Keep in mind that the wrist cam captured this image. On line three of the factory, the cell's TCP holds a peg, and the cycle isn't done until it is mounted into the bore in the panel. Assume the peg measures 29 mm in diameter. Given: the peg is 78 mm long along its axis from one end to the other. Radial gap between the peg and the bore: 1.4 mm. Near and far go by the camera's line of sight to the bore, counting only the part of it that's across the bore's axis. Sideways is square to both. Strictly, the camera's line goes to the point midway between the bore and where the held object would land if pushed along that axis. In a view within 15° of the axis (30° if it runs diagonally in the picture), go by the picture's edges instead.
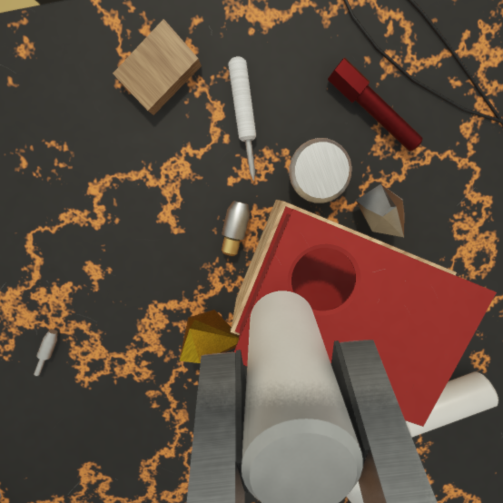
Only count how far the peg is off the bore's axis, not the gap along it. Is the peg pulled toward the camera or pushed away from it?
pushed
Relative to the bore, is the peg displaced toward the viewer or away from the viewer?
Away from the viewer
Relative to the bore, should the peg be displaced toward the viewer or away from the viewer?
Toward the viewer
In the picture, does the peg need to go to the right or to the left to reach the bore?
It needs to go to the right.
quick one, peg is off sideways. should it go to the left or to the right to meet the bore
to the right
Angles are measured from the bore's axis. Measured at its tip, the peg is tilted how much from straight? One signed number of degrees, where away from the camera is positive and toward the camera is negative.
-5°
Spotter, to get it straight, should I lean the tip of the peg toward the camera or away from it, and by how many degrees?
Away from the camera, 5°
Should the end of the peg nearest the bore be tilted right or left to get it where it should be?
left
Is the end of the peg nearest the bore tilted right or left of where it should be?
right
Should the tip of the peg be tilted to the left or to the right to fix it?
The tip should be tilted to the left.
